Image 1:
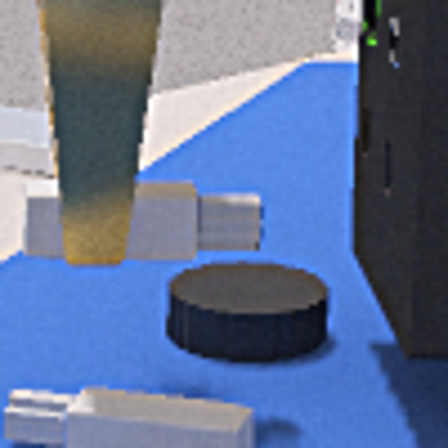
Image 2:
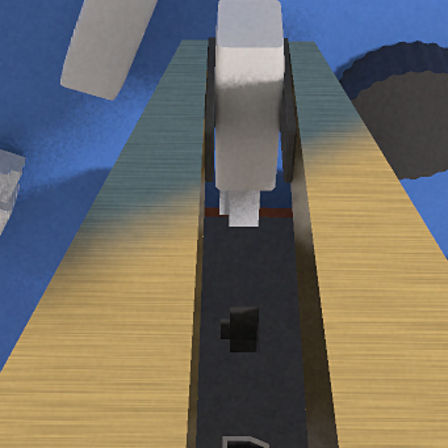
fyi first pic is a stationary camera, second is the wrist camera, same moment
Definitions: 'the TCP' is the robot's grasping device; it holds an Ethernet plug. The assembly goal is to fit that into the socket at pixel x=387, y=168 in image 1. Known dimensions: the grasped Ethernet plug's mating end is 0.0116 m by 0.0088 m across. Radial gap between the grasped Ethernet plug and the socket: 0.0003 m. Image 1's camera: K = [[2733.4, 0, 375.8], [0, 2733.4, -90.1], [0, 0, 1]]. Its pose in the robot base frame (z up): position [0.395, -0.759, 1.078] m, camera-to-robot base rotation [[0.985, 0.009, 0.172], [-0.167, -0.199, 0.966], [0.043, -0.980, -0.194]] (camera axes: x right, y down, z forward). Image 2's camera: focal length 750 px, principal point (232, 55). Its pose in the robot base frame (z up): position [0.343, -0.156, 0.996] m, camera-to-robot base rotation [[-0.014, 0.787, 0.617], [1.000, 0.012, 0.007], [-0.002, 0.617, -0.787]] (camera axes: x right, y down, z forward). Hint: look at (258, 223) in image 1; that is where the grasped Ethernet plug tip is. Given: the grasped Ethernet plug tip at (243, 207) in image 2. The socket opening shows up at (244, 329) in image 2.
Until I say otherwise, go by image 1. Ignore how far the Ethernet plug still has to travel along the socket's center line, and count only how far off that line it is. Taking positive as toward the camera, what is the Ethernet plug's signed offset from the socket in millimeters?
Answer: -3.0 mm

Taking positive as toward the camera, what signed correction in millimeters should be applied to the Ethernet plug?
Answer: +3.0 mm

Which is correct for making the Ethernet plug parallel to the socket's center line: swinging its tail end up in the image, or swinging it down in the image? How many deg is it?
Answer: 2° down

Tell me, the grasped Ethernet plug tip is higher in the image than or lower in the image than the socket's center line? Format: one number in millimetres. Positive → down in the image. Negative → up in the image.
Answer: 12.5

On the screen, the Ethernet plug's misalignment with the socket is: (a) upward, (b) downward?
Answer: (b) downward
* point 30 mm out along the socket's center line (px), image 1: (261, 169)
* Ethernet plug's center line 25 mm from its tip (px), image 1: (152, 221)
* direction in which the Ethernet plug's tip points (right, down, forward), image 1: [0.98, 0.04, 0.18]
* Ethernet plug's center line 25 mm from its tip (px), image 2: (246, 132)
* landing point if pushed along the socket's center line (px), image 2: (240, 284)
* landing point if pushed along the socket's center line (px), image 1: (385, 222)

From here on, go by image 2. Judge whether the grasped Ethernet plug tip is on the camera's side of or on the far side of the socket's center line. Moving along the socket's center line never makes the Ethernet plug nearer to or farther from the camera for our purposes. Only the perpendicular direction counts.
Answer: far side

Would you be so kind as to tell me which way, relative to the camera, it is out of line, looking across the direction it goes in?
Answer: Away from the camera
